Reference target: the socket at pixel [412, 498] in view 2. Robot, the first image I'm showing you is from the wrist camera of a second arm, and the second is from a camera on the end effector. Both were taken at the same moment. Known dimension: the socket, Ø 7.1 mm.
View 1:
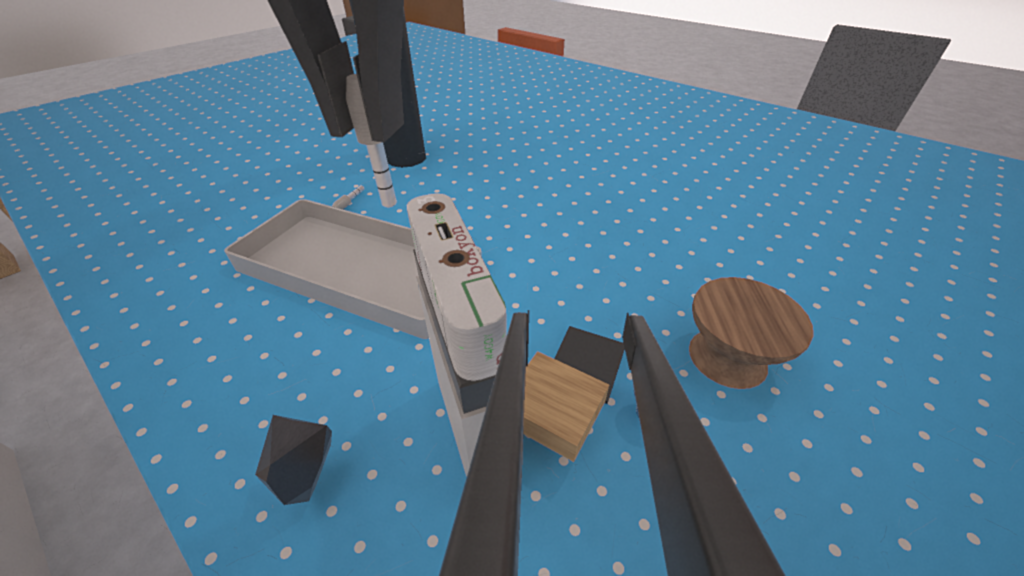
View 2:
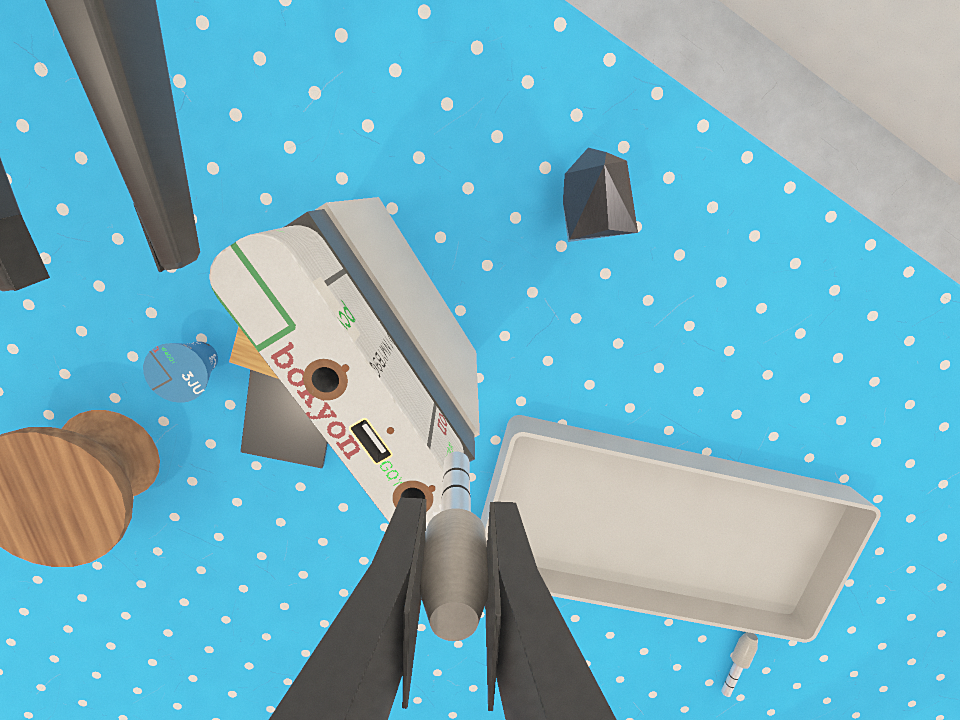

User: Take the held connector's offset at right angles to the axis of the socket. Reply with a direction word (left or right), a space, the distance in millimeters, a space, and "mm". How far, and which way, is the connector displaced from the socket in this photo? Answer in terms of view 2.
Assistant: right 10.3 mm
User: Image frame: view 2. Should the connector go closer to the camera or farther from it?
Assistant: Farther
